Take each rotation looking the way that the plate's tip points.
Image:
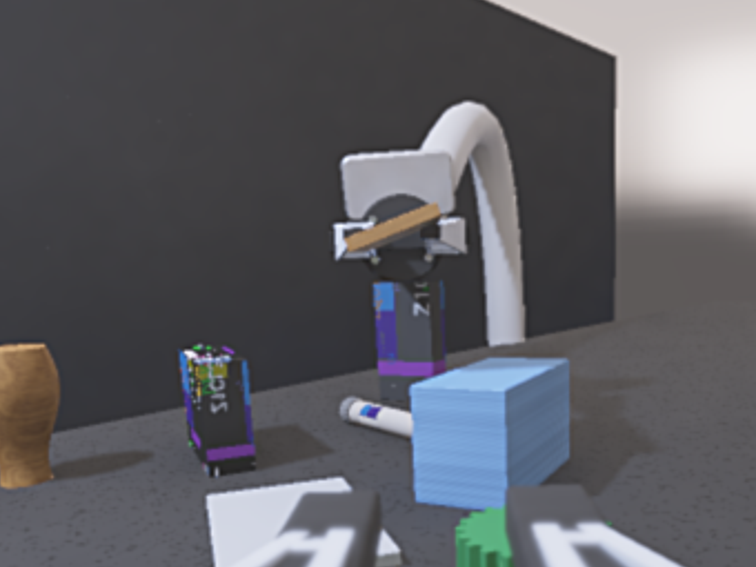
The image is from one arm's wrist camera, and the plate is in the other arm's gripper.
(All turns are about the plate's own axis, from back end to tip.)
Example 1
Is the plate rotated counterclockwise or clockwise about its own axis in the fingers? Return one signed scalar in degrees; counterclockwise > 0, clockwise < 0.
-19
